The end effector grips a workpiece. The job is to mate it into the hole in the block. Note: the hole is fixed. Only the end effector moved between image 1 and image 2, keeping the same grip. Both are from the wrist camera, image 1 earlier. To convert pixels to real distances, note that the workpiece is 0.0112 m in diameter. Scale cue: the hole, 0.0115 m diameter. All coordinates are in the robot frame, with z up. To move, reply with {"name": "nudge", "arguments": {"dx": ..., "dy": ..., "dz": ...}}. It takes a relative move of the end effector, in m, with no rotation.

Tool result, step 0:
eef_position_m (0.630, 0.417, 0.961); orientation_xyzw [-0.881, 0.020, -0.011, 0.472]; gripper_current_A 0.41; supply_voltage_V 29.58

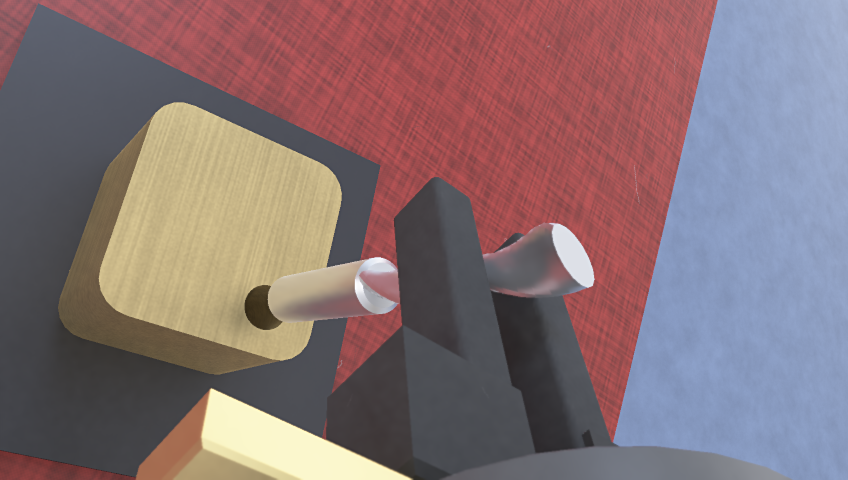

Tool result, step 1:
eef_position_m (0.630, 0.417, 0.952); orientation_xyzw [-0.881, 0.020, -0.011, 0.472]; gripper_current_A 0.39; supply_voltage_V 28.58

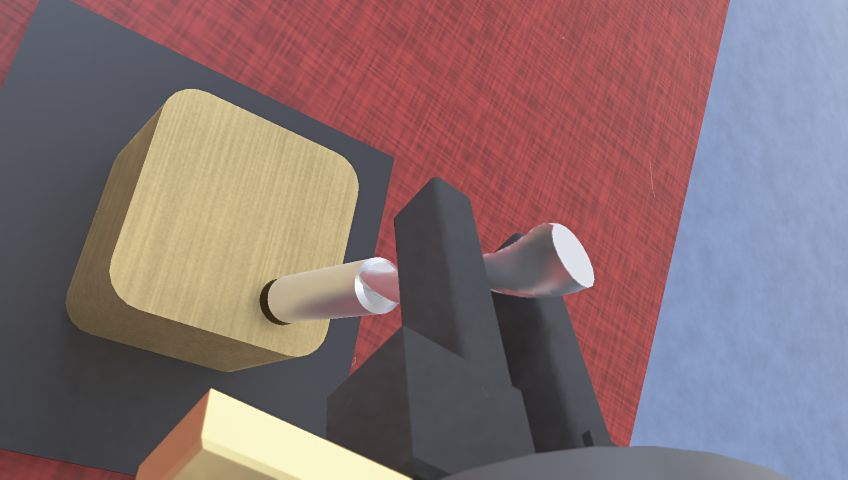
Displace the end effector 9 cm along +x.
{"name": "nudge", "arguments": {"dx": 0.090, "dy": 0.000, "dz": 0.000}}

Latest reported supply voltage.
28.58 V

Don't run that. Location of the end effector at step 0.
(0.630, 0.417, 0.961)

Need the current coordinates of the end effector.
(0.630, 0.417, 0.952)
